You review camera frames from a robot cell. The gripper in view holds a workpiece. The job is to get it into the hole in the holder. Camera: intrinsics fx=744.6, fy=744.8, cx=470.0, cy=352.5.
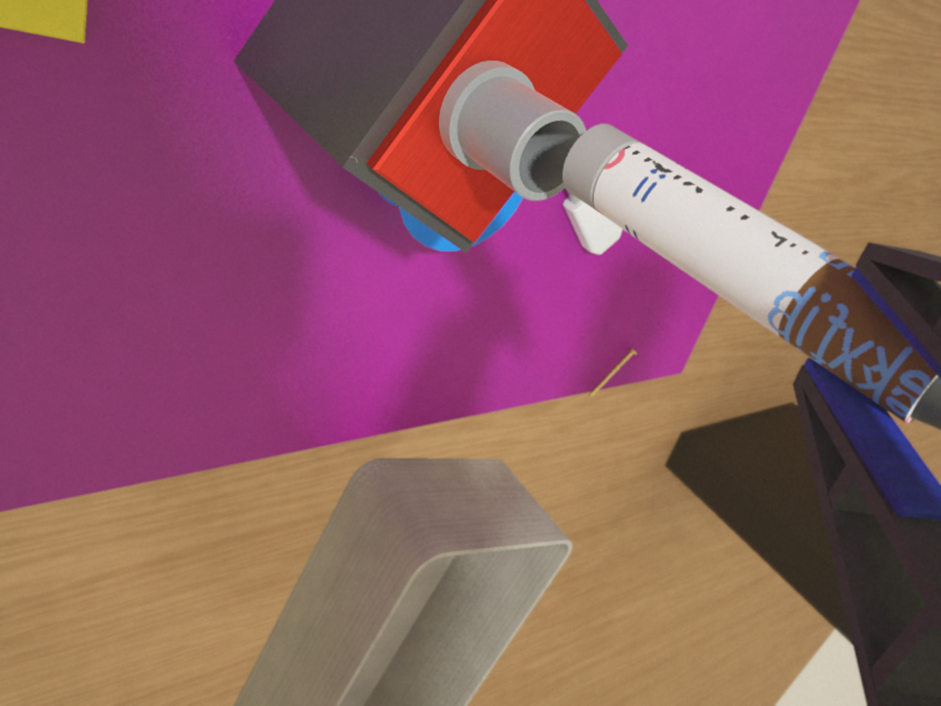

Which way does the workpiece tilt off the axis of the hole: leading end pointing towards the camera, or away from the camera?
Towards
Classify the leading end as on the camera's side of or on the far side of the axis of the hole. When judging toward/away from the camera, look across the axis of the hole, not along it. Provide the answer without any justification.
Far side
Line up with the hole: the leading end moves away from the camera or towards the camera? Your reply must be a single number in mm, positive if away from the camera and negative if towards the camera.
-1
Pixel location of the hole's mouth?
(550, 157)
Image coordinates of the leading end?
(588, 158)
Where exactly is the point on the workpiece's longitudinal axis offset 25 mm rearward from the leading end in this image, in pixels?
(677, 215)
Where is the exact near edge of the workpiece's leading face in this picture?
(571, 147)
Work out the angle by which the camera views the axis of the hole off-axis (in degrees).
45
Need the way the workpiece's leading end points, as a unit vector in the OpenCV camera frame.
[-0.59, -0.58, 0.56]
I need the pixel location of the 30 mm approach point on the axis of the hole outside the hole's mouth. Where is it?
(643, 219)
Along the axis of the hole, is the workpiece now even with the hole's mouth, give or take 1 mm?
No
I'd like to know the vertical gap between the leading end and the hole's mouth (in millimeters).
8
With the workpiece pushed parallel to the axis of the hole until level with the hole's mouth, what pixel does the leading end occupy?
(563, 142)
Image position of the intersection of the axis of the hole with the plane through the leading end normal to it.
(574, 173)
